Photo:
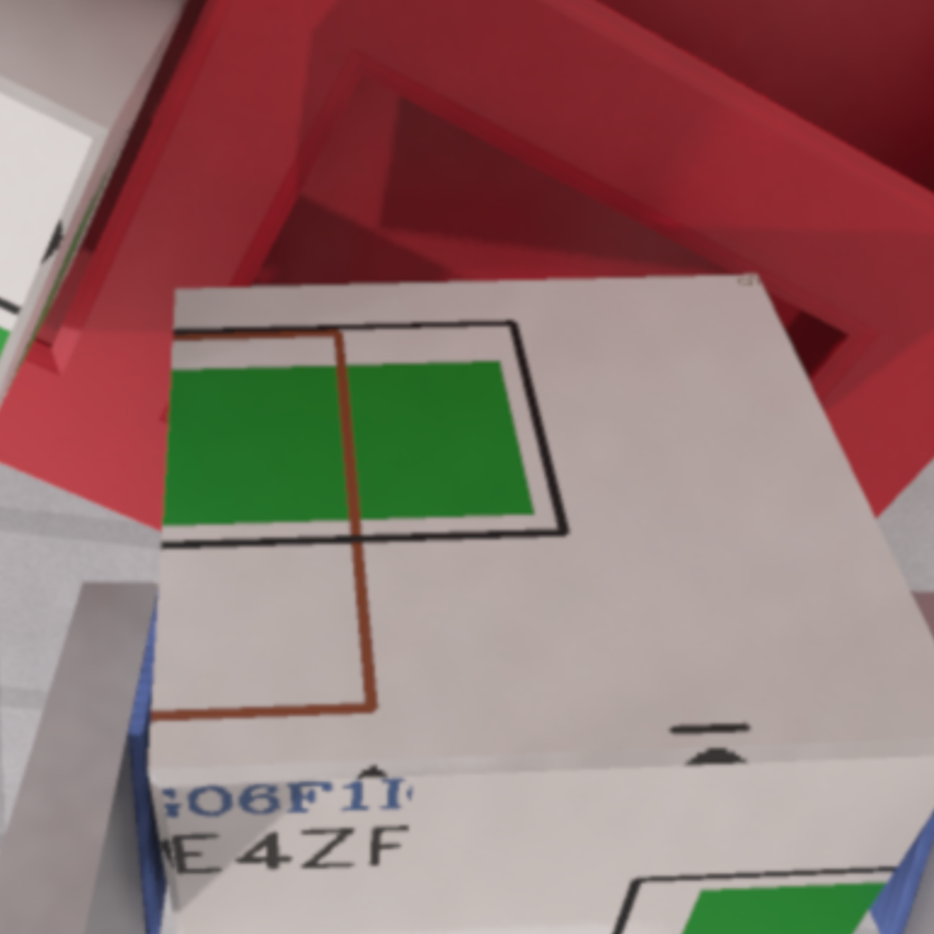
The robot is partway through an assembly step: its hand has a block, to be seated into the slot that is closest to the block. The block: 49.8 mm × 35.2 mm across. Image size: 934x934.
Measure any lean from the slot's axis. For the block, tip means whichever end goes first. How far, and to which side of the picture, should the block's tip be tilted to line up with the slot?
4° to the right
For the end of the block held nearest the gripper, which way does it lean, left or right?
right
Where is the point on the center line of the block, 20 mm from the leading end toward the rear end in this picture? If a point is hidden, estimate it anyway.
(480, 588)
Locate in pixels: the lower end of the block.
(452, 427)
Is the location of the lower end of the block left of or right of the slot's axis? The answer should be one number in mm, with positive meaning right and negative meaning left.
-5.8
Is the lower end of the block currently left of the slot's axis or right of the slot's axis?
left
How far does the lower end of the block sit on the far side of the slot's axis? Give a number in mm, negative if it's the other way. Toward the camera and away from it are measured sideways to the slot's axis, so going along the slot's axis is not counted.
0.4
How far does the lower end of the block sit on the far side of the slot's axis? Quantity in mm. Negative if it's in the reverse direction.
0.4
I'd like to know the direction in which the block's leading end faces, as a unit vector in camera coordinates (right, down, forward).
[-0.05, -0.70, 0.71]
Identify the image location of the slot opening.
(507, 377)
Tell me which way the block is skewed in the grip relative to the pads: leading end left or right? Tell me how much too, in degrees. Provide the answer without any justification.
3 degrees left
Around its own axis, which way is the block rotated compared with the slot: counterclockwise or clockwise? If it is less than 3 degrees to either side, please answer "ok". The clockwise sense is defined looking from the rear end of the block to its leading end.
counterclockwise
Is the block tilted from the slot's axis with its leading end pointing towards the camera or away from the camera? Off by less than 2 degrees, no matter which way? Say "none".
towards
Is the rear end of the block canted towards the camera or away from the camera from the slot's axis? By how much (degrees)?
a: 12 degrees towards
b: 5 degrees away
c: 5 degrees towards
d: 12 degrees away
d
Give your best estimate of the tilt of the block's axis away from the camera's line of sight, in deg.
44
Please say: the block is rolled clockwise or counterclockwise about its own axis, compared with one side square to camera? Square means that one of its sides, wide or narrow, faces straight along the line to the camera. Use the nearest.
clockwise
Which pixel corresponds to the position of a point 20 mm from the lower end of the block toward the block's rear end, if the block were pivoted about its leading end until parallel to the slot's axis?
(461, 554)
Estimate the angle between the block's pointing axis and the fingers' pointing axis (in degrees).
16
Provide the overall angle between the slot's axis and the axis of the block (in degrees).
12
